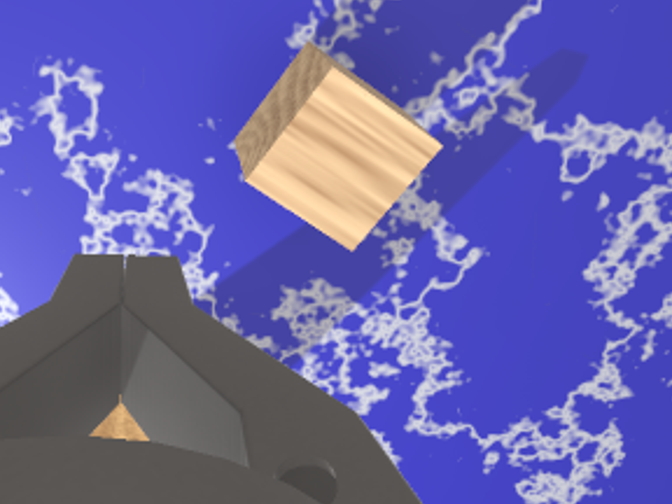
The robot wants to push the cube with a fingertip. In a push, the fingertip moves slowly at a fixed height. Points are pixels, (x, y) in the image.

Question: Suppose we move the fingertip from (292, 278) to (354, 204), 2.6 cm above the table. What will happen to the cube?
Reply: It slides, and turns counterclockwise by about 25° (seen from above).
